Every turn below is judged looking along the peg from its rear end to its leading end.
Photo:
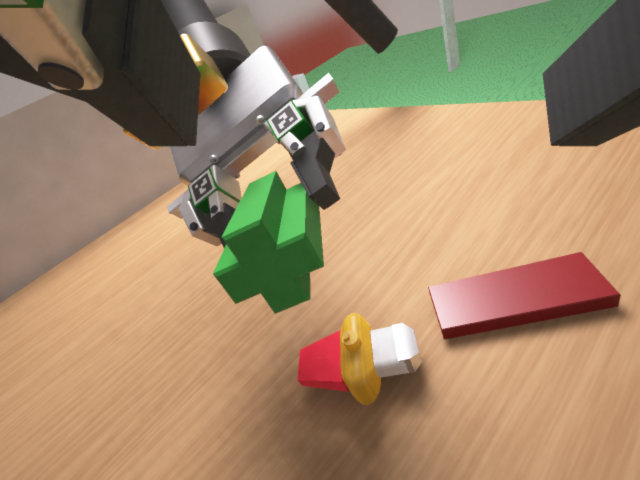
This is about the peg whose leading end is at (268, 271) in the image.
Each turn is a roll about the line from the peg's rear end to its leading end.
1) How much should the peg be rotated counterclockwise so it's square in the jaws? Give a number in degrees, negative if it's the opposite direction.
-11
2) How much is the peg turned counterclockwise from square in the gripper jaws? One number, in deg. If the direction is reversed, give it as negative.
11
